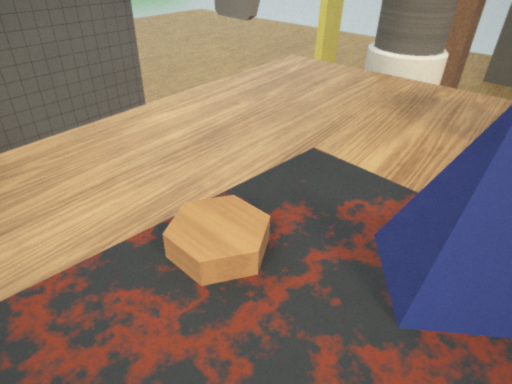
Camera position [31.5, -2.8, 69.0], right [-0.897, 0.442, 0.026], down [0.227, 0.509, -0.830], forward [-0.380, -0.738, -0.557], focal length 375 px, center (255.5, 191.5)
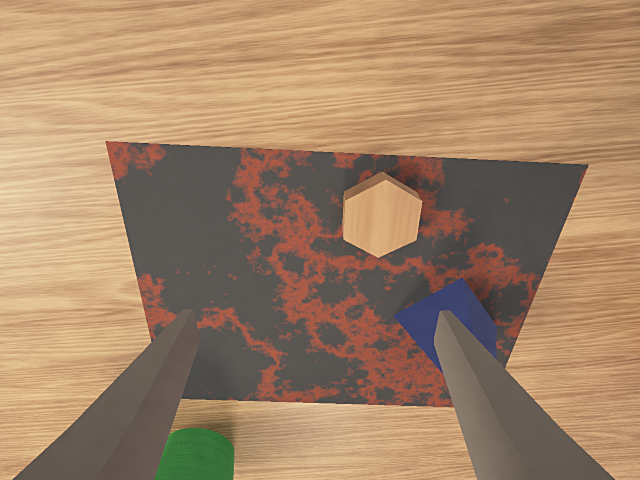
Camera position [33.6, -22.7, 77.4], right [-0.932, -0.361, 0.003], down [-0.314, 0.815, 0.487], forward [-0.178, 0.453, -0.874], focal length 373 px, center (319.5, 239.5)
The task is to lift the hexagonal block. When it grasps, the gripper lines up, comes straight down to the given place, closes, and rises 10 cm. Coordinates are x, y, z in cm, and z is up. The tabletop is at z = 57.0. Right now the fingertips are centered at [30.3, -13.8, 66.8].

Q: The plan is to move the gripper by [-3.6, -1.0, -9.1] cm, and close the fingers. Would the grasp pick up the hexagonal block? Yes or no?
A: Yes
